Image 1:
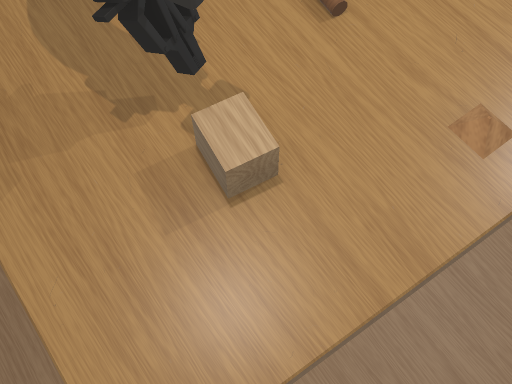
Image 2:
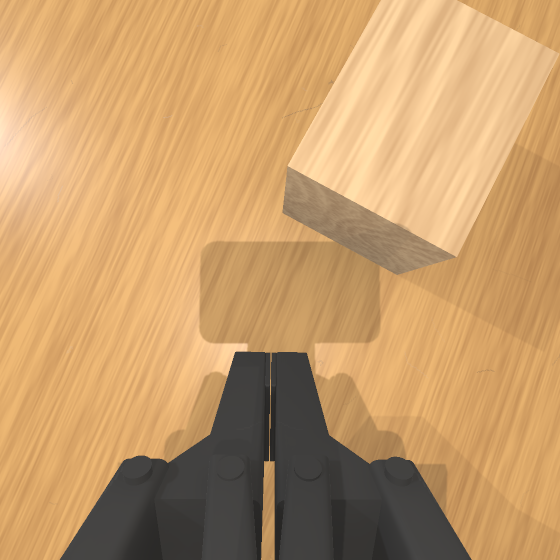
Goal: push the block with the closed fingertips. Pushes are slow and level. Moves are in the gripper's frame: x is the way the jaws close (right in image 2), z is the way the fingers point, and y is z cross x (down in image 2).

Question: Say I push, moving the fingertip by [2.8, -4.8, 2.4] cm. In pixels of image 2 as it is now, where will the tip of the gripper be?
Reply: [370, 200]

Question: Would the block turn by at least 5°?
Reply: No

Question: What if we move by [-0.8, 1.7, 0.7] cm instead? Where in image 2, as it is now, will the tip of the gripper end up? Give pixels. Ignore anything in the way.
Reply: [244, 419]

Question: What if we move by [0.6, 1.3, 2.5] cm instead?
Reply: [288, 372]

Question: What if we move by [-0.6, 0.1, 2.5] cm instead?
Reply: [252, 341]

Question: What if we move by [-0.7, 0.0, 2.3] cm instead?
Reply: [250, 344]

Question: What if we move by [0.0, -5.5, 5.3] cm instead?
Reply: [273, 165]

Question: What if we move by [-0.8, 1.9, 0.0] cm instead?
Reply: [242, 442]

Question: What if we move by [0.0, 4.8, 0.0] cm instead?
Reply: [268, 511]
